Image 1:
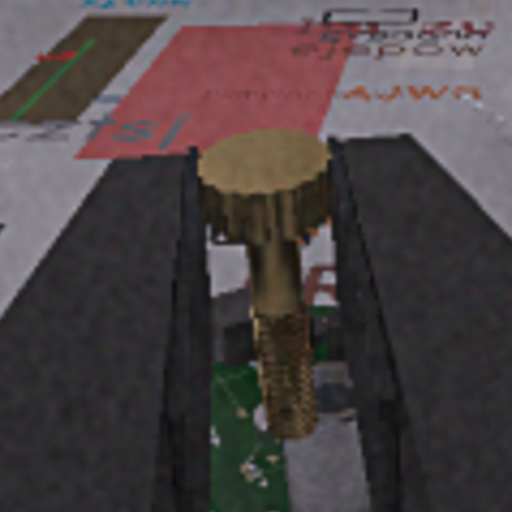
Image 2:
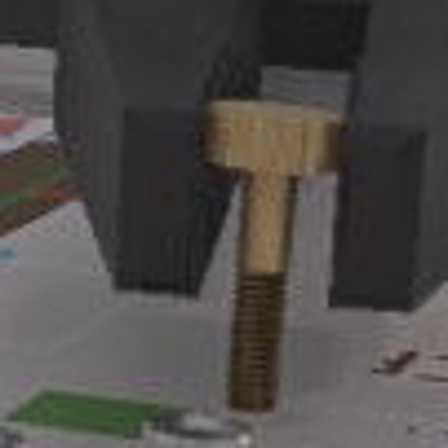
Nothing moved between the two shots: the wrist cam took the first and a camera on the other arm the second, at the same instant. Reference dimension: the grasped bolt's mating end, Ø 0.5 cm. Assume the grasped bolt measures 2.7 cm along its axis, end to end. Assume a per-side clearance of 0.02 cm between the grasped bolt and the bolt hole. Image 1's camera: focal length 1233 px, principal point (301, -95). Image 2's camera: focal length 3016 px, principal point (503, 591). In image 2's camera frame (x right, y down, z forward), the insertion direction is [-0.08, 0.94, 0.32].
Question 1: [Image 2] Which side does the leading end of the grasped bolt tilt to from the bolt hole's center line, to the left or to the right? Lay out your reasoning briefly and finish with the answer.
Leading end at (249, 410)
20 mm back along its center line: (269, 193)
If it were straight, that would be at (262, 194)
The difference has a component of 7.5 px to the right
At about 11.33 px/mm, that's 7.5 / 11.33 = 0.7 mm
Its back end leans asin(0.7 / 20) = 2° that way, so its leading end points to the left
=> left
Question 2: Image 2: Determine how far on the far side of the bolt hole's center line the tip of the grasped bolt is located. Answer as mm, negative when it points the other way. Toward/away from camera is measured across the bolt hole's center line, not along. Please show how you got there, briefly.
Image 2: leading end at (249, 410), bolt hole at (199, 426)
Image 1: leading end at (291, 424), bolt hole at (331, 389)
Let g be the gap along the axis, d the offset away from image 2's camera, and s the offset to the right in image 2
s ≈ 4.4 mm
In image 2 it looks 1.7 mm out along the axis: 0.96 g + 0.28 d = 1.7
In image 1 it looks -2.8 mm out along the axis: 0.83 g - 0.55 d - 0.06 s = -2.8
Solving: g = 0.3 mm, d = 5.1 mm
=> 5.1
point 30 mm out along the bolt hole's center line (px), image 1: (312, 98)
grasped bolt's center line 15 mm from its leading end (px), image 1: (276, 283)
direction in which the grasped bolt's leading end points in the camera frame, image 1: [0.09, 0.96, 0.28]
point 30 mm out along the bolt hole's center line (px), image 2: (217, 92)
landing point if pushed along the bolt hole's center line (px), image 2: (249, 413)
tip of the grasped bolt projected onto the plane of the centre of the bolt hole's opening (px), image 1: (292, 427)
